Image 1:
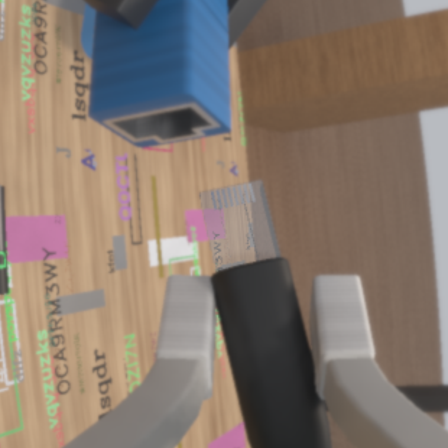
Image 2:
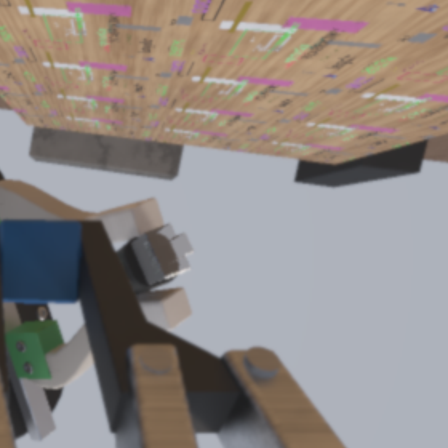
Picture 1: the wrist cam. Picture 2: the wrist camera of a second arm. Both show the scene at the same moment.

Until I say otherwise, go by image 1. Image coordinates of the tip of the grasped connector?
(230,190)

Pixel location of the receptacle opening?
(161,123)

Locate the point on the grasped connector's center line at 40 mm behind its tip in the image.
(281,403)

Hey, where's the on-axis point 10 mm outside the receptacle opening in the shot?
(161,192)

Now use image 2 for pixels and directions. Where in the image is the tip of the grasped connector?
(167,250)

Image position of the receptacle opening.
(29,257)

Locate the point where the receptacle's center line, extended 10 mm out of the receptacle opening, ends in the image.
(26,256)

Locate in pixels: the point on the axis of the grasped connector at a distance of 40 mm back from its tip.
(131,271)

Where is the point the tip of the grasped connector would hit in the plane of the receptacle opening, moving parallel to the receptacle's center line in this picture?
(169,250)

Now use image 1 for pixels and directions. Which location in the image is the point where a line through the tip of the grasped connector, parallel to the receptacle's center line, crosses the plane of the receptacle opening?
(229,183)

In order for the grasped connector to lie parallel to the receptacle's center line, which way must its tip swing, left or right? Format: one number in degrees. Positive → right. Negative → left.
10.5

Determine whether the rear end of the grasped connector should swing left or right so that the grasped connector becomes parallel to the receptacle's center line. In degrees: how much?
Left, 10.5°

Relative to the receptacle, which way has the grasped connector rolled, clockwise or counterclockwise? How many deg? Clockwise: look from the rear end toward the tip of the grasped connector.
Clockwise, 22.4°

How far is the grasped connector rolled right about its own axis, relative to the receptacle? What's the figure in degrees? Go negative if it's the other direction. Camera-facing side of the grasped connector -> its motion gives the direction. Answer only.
22.4

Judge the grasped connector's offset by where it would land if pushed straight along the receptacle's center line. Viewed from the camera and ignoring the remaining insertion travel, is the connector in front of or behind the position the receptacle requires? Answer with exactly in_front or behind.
behind

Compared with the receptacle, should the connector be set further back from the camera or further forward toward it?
Further forward

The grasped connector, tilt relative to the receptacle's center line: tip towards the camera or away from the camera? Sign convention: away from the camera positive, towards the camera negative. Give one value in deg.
0.9

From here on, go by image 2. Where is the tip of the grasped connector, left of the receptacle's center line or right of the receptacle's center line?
Right

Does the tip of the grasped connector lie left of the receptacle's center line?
No
